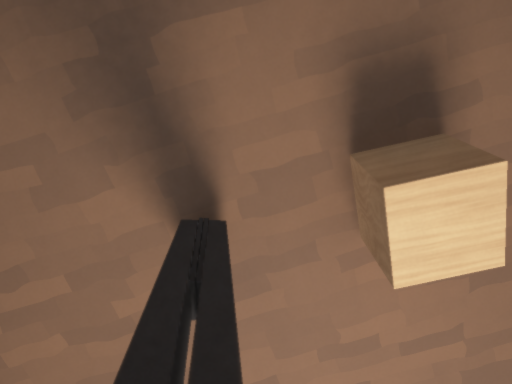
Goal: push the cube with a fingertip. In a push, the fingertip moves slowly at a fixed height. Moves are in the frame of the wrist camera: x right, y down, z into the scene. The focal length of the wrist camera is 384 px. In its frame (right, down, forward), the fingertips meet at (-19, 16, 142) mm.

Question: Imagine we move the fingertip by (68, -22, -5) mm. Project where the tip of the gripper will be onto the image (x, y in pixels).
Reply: (393, 174)

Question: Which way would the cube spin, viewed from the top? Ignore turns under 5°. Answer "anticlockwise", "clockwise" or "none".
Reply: clockwise

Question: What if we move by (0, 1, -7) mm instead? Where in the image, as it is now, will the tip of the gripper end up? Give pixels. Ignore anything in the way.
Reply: (201, 241)

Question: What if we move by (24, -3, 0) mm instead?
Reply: (267, 226)
